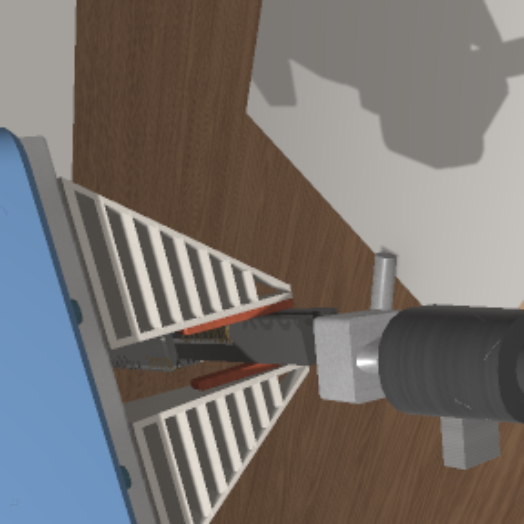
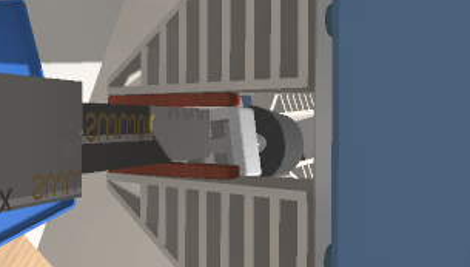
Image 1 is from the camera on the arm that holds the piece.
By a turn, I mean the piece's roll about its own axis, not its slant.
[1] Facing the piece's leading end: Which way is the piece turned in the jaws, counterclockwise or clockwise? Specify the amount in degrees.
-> clockwise, 9°
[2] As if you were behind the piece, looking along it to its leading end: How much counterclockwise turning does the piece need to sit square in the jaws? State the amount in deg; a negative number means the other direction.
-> -9
